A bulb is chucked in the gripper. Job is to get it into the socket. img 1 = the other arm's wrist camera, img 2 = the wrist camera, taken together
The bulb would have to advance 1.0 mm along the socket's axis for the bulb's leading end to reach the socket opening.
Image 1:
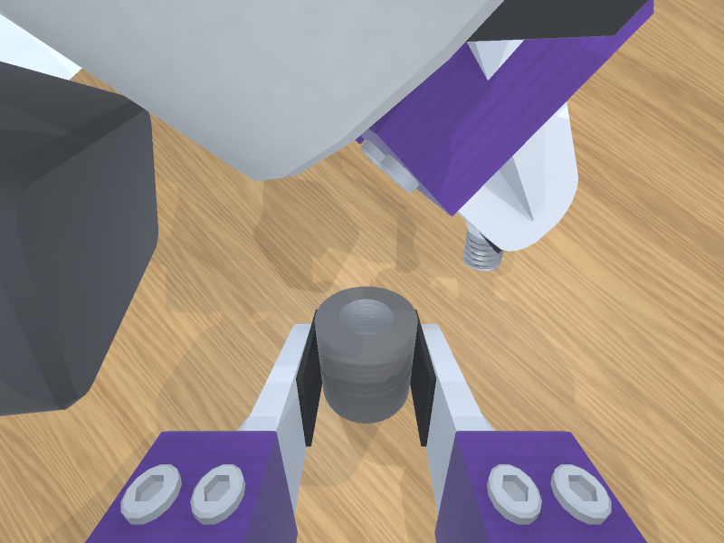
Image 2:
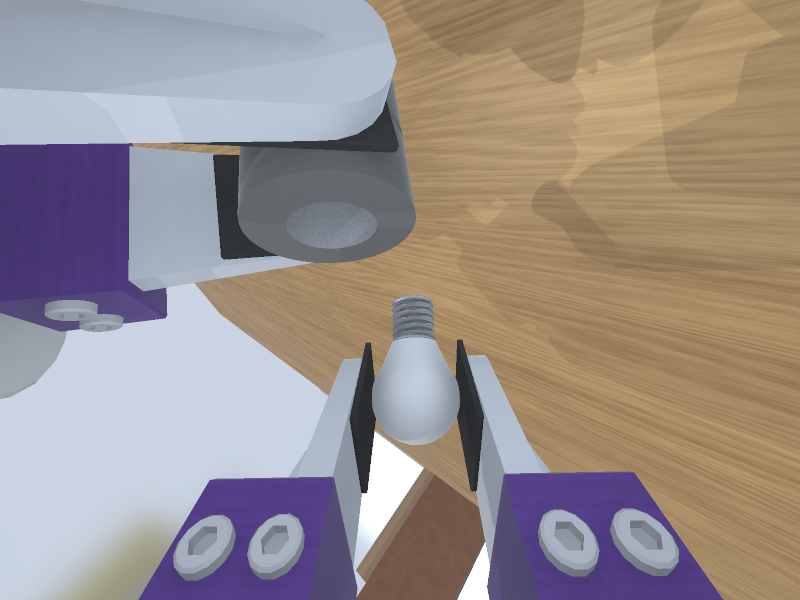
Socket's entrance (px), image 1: (366,315)
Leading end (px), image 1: (480,260)
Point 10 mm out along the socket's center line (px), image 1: (366,282)
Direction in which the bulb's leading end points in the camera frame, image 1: [0.06, 0.78, 0.63]
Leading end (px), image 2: (412,302)
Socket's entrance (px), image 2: (333,228)
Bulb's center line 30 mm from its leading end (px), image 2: (416,413)
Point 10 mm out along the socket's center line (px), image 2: (337,290)
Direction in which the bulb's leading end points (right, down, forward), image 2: [-0.02, -0.92, 0.39]
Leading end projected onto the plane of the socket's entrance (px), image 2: (412,299)
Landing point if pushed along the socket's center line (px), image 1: (480,263)

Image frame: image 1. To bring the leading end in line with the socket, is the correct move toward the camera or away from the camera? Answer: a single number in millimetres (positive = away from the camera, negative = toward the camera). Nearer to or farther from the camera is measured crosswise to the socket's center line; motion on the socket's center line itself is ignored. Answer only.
-35.2

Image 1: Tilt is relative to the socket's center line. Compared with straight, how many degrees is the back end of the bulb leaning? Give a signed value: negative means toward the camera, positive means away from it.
-9°

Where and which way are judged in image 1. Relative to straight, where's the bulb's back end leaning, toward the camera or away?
It's leaning toward the camera.

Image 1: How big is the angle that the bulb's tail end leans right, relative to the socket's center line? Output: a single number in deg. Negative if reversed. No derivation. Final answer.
-1

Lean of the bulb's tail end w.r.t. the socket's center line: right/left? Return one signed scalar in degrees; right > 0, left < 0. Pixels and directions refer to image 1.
-1
